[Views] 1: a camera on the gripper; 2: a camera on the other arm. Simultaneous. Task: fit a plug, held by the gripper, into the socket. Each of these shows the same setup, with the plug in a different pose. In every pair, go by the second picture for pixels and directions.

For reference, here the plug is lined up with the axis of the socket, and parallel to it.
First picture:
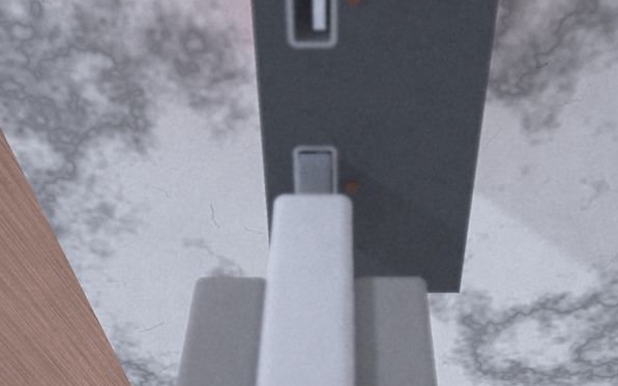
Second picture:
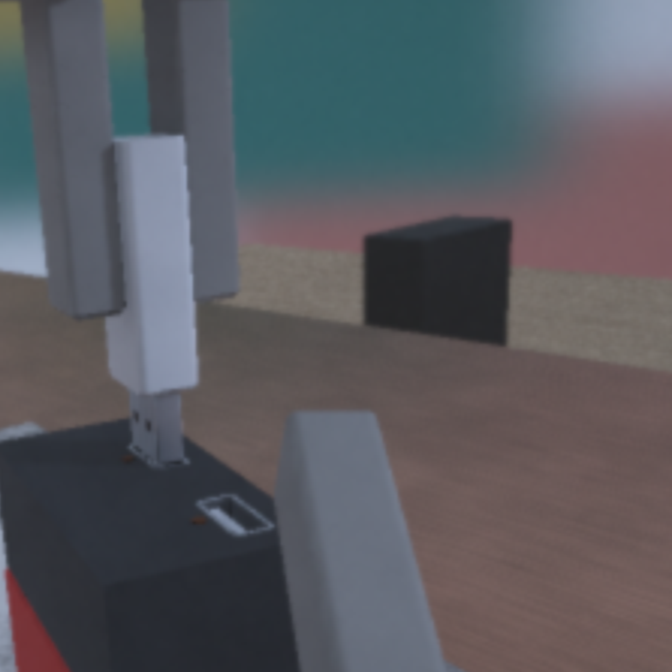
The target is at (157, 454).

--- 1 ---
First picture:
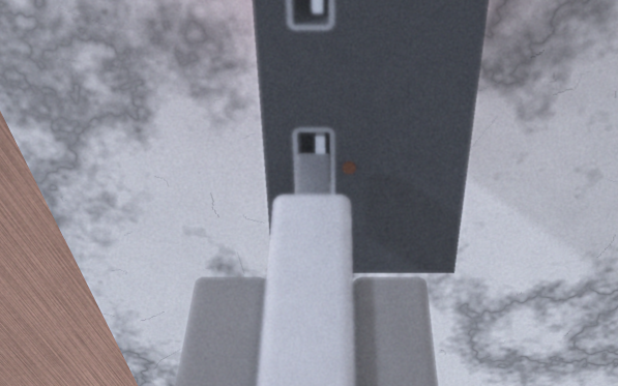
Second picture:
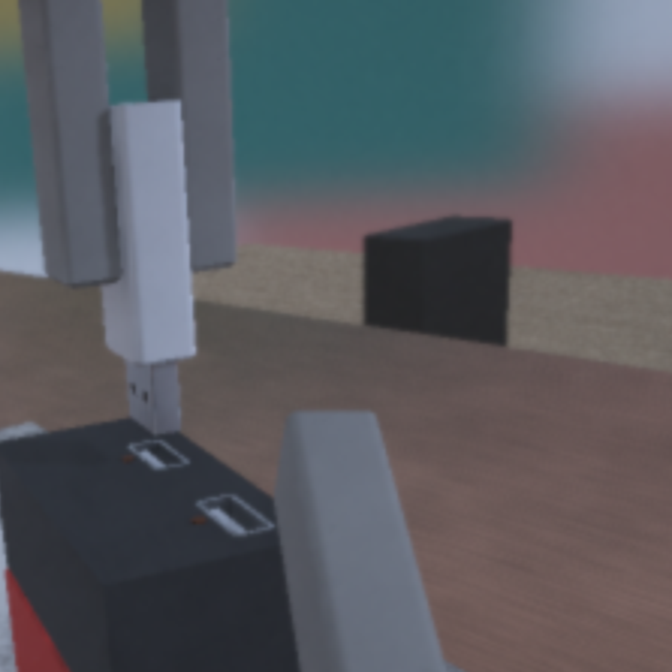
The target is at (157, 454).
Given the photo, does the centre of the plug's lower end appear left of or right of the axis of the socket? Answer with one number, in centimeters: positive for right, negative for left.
0.0
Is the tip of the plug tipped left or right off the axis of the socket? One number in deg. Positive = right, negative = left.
0.2
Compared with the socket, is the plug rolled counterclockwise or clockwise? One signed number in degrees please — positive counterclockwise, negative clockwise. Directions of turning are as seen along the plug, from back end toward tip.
0.0
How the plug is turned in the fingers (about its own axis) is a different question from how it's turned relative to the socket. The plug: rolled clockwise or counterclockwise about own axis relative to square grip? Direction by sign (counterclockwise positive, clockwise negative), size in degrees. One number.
0.0
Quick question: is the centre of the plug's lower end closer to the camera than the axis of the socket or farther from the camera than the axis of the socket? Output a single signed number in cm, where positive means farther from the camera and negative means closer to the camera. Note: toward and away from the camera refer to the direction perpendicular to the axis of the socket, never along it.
0.0
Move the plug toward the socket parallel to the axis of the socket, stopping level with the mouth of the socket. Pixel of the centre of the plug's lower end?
(157, 454)
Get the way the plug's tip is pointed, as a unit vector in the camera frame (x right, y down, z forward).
[0.08, 0.95, 0.31]

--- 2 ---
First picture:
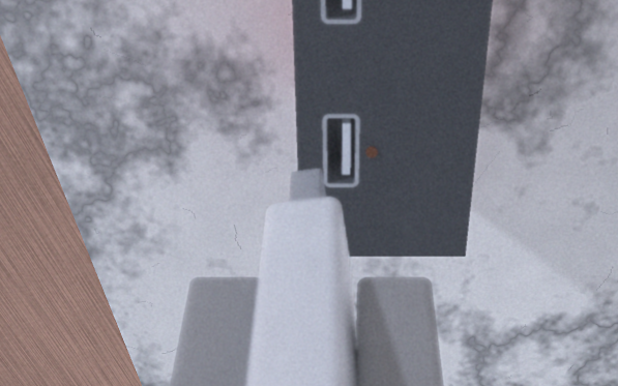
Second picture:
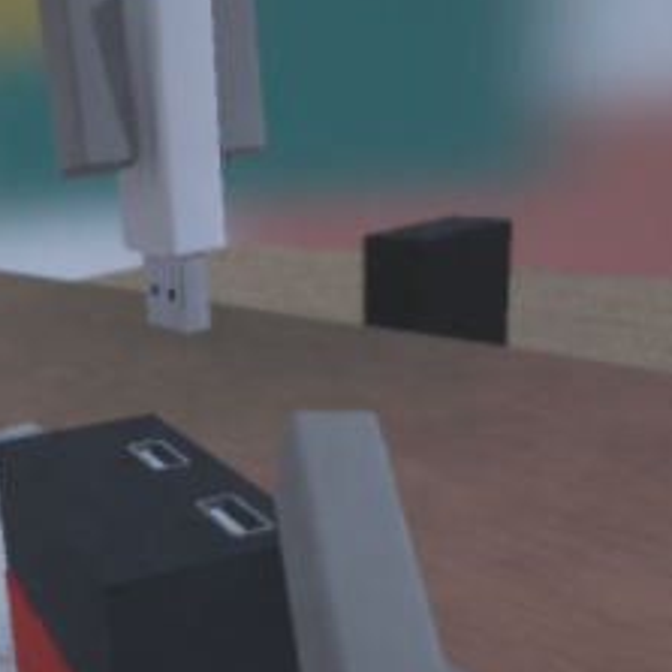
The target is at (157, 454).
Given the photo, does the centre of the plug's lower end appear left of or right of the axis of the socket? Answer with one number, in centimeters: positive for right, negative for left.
0.5
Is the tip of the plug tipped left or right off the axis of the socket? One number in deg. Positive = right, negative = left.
0.7
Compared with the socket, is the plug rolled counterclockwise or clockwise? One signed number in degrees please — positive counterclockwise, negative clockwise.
7.7
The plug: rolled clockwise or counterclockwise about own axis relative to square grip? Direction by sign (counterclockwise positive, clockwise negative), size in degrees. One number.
7.7
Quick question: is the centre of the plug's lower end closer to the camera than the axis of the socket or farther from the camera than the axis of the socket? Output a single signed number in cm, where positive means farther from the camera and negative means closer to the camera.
0.0
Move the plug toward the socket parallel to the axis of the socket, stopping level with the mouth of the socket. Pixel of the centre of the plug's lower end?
(186, 452)
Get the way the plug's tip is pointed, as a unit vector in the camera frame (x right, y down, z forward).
[0.09, 0.94, 0.32]

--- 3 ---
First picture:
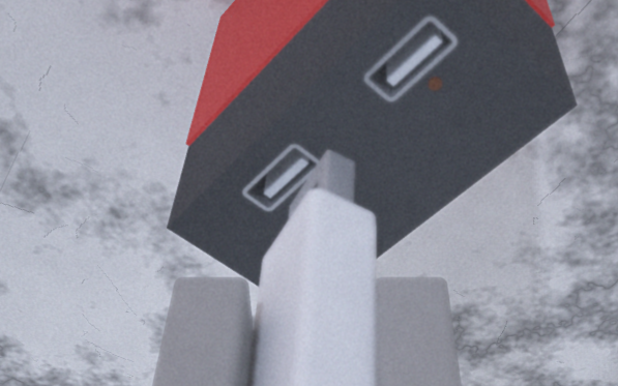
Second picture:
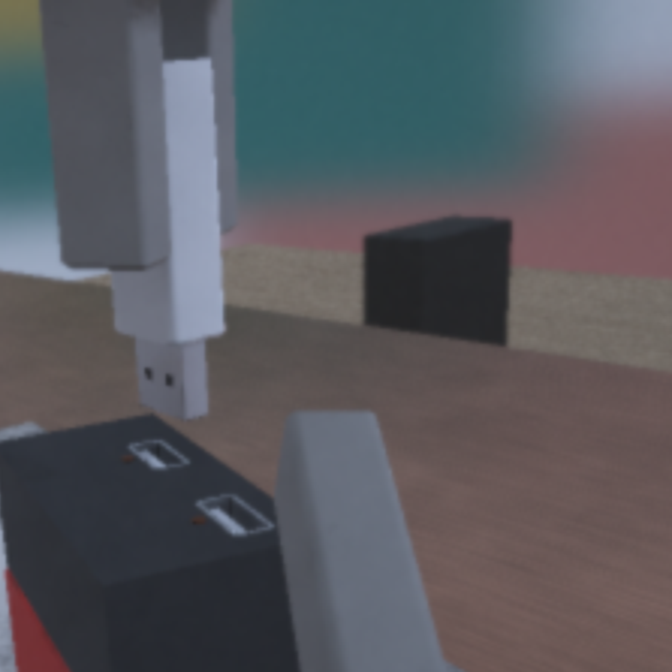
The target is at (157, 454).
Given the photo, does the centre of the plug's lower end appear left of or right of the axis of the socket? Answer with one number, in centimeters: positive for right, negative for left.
0.3
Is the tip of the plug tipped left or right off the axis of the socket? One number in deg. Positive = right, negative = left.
0.0
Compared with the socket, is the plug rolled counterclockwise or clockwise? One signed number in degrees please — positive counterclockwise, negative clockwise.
13.3
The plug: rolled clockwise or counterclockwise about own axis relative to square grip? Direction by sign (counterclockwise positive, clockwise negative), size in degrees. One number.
-29.2
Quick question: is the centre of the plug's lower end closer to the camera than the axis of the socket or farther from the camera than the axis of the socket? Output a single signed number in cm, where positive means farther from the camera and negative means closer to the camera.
-0.9
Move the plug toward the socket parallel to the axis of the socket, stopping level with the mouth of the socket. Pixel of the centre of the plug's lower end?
(177, 473)
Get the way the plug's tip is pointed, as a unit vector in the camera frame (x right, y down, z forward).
[0.08, 0.95, 0.31]

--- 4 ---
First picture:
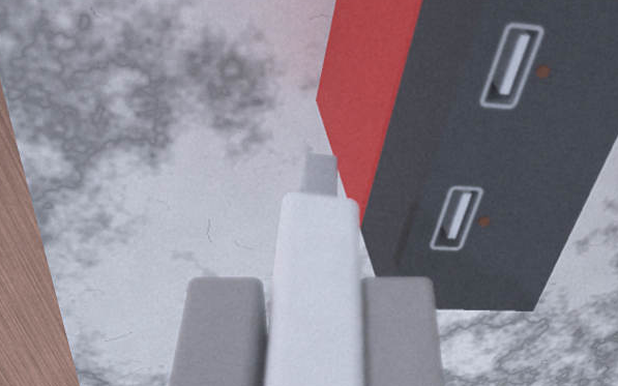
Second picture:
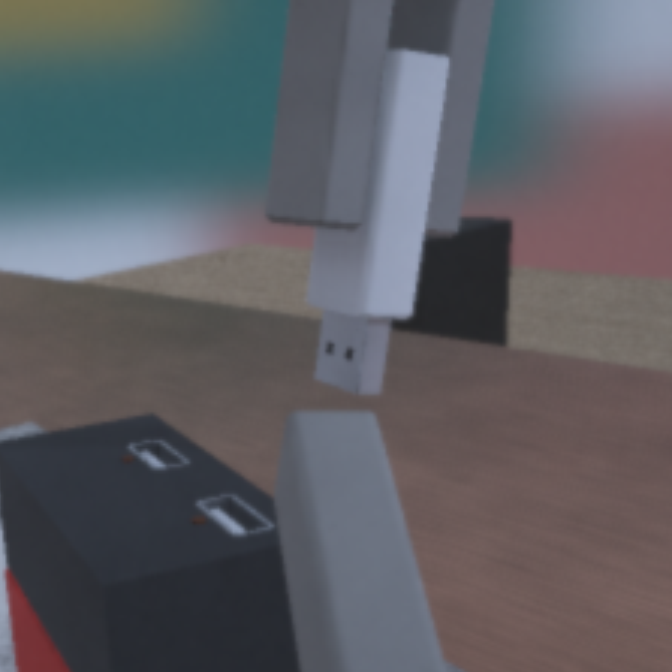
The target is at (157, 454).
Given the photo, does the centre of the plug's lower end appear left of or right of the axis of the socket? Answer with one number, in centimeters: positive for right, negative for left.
3.1
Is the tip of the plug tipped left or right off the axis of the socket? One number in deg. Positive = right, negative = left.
-8.6
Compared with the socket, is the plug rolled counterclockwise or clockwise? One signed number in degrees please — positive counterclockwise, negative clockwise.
3.2
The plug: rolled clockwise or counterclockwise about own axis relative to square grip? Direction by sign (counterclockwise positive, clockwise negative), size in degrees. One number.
-8.5
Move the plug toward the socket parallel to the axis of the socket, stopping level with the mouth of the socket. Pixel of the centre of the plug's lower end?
(346, 443)
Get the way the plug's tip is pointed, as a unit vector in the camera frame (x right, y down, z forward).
[-0.08, 0.97, 0.23]
